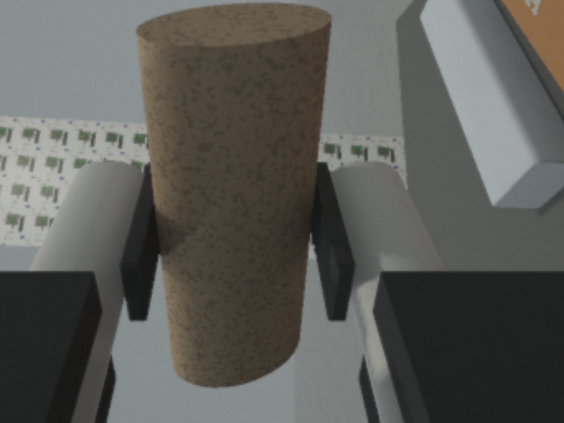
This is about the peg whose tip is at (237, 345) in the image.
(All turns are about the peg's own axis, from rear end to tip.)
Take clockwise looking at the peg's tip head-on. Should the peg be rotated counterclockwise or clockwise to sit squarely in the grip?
Counterclockwise
